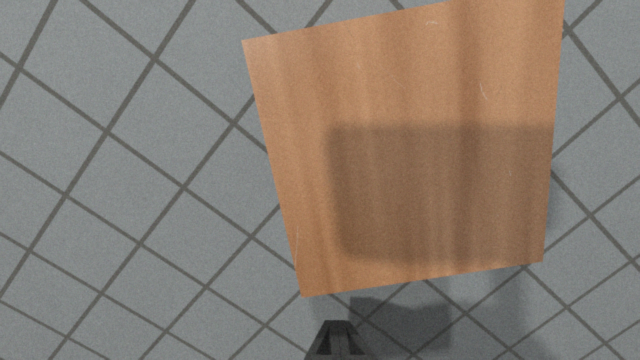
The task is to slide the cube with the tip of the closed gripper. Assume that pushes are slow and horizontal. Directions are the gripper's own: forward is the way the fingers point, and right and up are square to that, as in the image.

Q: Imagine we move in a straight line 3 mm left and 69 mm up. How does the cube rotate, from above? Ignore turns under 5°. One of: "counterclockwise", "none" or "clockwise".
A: clockwise

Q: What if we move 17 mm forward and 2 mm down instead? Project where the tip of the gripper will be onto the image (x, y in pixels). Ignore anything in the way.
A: (333, 305)

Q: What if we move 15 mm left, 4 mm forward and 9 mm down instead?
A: (298, 343)
